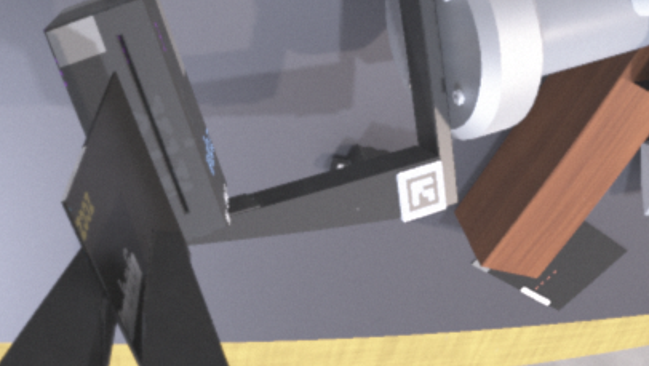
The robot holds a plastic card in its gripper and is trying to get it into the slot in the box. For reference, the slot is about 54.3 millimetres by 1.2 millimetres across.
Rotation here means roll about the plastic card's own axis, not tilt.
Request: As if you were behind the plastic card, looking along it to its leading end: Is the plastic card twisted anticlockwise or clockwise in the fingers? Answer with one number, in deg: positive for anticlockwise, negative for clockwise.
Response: 22

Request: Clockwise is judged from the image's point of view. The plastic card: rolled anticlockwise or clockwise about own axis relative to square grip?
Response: Anticlockwise

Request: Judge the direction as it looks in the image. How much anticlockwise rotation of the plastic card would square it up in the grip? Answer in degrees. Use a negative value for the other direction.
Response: -22

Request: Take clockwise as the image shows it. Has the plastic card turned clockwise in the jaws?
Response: No
